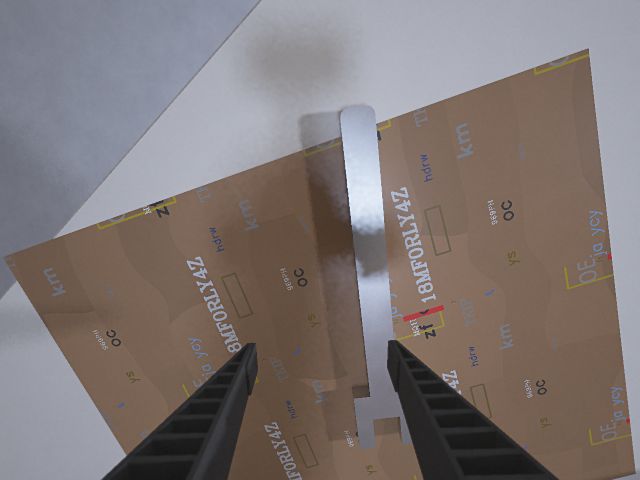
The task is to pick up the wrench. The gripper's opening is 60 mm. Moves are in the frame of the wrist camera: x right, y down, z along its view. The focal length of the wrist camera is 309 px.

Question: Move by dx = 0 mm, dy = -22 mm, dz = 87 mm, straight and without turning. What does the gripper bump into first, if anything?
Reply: The wrench

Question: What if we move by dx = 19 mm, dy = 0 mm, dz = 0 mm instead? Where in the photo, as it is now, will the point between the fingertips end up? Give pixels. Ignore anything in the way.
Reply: [362, 355]

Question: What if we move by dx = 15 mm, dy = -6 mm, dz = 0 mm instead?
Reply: [354, 343]

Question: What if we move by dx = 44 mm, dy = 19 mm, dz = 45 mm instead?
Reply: [394, 358]

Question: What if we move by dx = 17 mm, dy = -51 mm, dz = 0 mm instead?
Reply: [360, 244]
